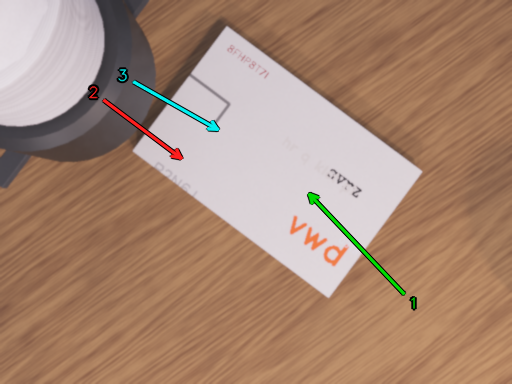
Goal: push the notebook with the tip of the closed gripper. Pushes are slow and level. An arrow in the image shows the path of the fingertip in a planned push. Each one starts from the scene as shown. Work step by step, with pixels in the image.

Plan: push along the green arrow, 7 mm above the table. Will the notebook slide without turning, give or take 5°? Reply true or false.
Center of mass: [277, 162]
Path: [403, 293] to [309, 194]
Looking along the push, its line passes 1 mm right of the center of mass.
That leaves almost no lever to turn it.
Answer: true

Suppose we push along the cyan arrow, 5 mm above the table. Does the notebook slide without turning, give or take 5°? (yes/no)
Center of mass: [277, 162]
Path: [134, 82] to [217, 129]
The line of the push goes through the center of mass.
That leaves almost no lever to turn it.
Answer: yes
